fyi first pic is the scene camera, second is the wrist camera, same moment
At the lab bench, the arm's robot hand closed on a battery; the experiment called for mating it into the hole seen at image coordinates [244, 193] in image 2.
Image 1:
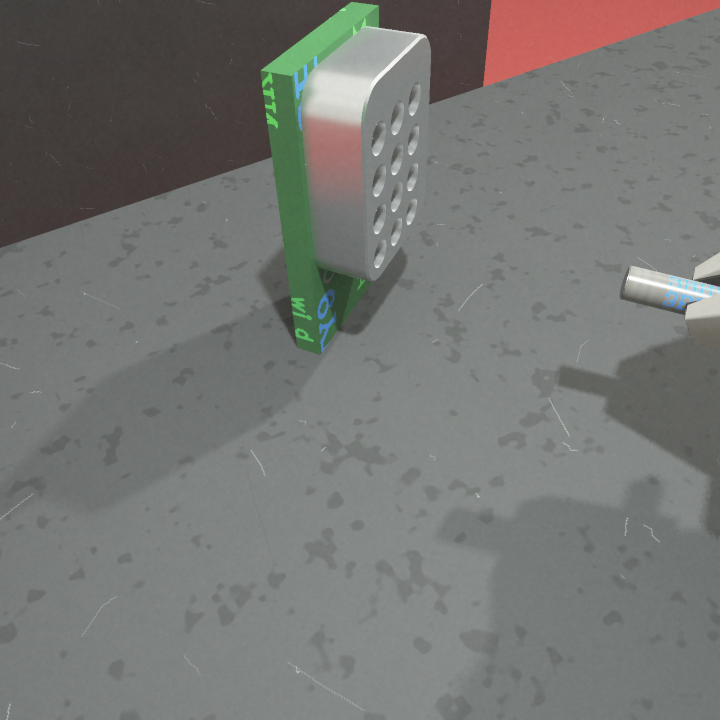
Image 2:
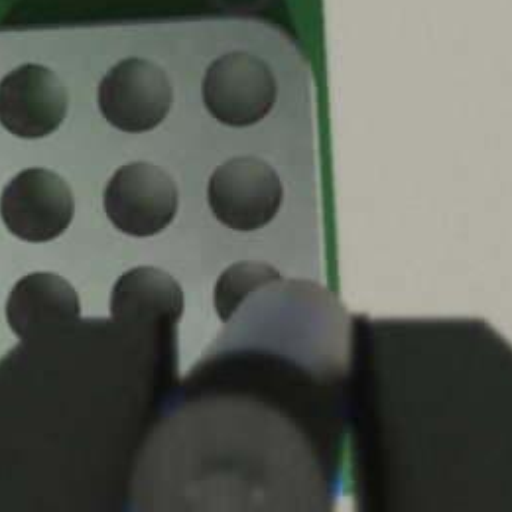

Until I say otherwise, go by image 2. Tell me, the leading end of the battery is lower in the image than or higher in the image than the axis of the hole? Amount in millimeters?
1.7 mm lower
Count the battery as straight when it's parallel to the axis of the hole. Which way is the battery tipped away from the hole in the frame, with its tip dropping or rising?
dropping
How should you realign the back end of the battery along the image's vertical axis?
Tilt it down
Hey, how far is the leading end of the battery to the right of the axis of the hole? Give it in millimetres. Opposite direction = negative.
5.3
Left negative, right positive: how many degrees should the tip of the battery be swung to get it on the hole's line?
-5°
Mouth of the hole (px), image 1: (379,218)
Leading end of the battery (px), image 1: (624,282)
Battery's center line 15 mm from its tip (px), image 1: (675,294)
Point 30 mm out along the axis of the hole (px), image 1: (461,238)
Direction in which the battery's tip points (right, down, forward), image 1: [-0.94, -0.27, 0.21]
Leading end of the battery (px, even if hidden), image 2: (293,341)
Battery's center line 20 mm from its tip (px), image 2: (271,392)
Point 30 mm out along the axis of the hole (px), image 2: (241,223)
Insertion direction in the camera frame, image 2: [0.00, -0.01, 1.00]
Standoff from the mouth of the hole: 83.9 mm
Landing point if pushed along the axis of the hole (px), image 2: (281,205)
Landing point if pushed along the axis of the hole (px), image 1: (373,221)
